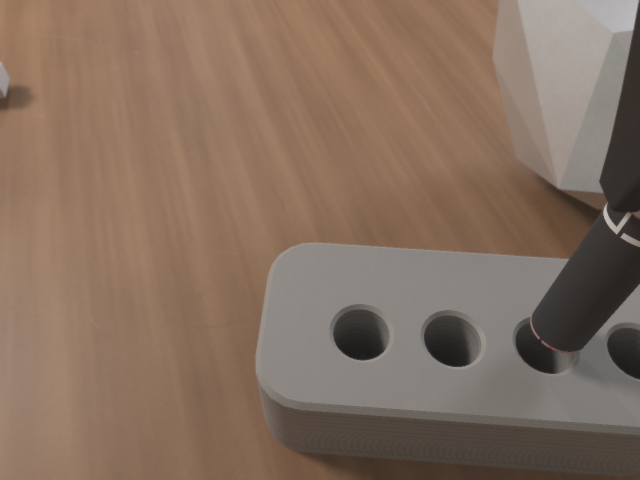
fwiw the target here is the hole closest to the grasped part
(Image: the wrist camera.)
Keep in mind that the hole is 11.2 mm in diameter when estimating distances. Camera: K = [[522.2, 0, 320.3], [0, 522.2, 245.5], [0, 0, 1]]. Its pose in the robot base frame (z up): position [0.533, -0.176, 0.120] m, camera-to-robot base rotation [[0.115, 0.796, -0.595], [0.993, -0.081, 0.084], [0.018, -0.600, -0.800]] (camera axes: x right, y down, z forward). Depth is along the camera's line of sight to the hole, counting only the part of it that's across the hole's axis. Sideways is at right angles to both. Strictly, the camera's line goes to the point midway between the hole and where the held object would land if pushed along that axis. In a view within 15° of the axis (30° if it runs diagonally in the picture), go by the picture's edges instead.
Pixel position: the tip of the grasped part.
(557,329)
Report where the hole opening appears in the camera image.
(545,345)
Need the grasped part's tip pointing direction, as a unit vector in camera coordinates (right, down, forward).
[-0.08, 0.66, 0.74]
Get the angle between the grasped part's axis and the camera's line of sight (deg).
42.9°
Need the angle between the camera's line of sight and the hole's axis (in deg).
35.0°
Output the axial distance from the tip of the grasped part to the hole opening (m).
0.005 m
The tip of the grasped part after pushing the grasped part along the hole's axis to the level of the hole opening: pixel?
(547,342)
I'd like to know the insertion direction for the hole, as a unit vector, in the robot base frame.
[0.00, 0.00, -1.00]
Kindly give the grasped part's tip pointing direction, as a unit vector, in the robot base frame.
[0.07, -0.07, -0.99]
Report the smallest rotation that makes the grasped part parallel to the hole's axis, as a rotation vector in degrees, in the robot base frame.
[4, 4, 0]
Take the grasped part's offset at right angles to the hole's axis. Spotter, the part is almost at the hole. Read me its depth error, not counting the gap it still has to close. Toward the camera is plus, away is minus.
-1 mm
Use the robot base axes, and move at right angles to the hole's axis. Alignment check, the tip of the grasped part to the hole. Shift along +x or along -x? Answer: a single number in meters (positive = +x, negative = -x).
0.001
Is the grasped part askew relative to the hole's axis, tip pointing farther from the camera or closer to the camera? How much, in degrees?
Closer, 6.0°
